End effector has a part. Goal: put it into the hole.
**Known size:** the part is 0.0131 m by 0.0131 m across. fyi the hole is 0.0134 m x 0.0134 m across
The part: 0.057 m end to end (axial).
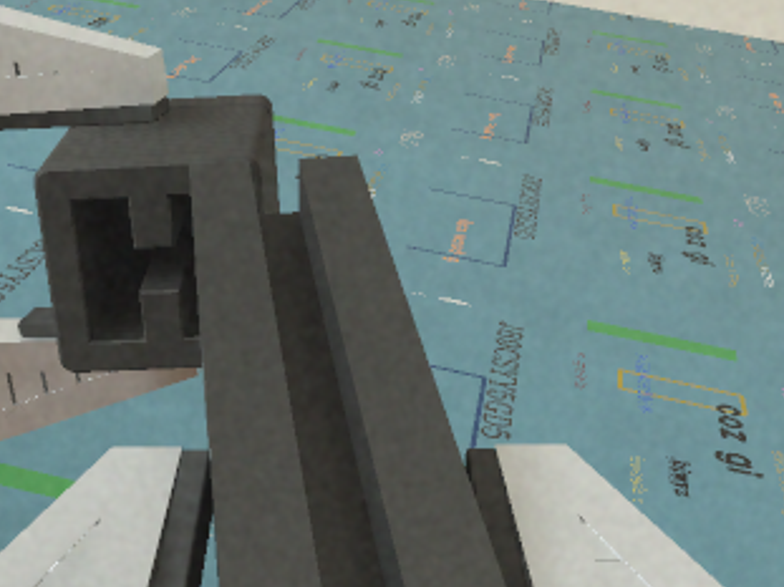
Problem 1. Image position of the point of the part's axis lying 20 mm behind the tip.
(301, 371)
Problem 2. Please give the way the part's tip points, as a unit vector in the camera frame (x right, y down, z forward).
[-0.11, -0.52, 0.85]
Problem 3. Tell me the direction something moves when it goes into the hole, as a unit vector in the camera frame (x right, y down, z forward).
[0.02, -0.39, 0.92]
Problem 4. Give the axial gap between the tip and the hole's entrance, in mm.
7.5 mm
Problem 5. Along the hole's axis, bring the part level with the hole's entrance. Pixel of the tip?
(278, 203)
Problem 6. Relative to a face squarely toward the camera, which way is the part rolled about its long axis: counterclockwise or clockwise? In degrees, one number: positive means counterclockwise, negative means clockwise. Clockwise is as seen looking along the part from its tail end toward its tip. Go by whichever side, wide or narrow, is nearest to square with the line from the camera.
-8
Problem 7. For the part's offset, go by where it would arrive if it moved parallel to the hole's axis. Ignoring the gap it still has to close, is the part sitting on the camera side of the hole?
Yes
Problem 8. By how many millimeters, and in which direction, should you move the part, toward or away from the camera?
8.8 mm away from the camera
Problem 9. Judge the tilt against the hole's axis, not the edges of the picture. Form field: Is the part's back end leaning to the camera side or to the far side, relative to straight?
The back end leans 7° to the far side.
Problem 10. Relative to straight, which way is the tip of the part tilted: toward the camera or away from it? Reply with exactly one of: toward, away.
toward
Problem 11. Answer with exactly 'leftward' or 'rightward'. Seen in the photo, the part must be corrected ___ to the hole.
leftward
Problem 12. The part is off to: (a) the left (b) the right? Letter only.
b
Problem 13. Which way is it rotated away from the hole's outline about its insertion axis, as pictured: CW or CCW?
CW
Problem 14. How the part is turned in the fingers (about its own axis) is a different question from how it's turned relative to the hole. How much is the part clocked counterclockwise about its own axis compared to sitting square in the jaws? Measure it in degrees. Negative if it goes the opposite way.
-1
